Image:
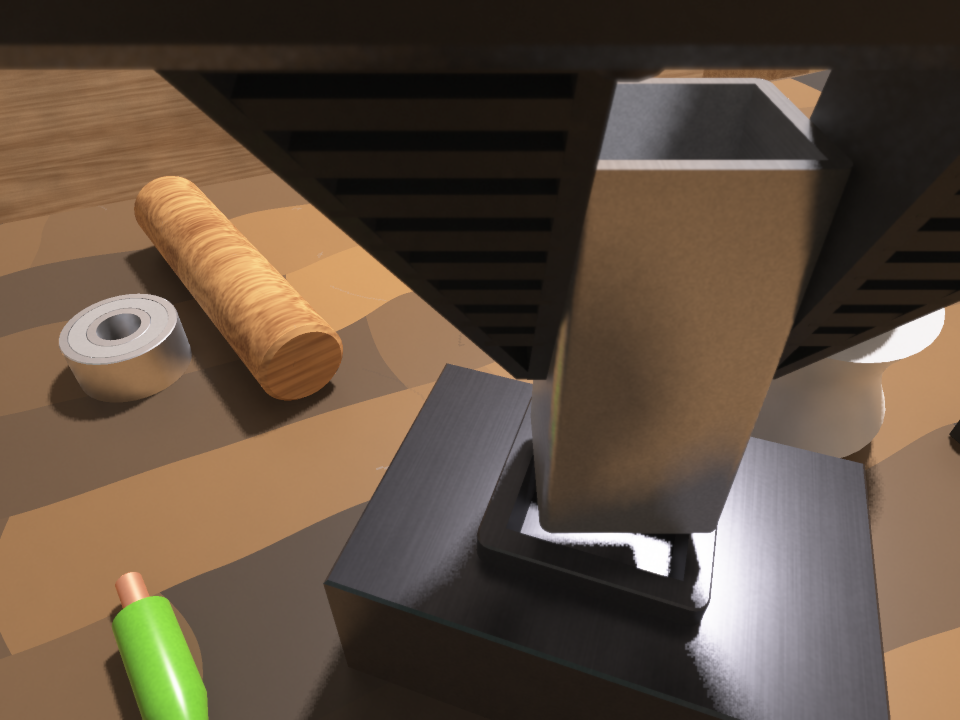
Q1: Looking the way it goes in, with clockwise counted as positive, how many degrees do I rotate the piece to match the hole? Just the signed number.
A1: +19
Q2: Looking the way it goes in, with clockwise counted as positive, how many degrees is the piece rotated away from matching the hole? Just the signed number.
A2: -19
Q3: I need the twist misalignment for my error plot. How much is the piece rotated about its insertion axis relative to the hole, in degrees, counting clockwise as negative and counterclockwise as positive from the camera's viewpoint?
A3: 19°
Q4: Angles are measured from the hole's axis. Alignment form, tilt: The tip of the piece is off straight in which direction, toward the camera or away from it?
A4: The tip is off straight by 2° toward the camera.
